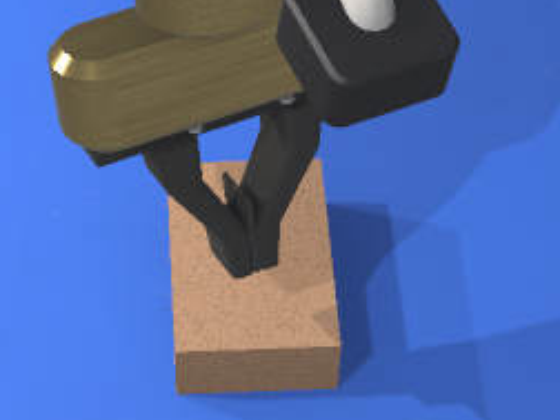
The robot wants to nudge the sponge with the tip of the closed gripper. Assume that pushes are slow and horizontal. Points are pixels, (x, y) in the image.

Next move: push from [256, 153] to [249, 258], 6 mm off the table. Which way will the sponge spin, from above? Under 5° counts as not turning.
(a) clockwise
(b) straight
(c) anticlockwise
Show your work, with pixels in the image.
In the image, it goes mostly down.
The center of mass is at [250, 273]. Projected to the push's height, it's at [250, 284].
The push's line passes through the center of mass.
Pushing down, through the center of mass, slides it with almost no turn.
Answer: b
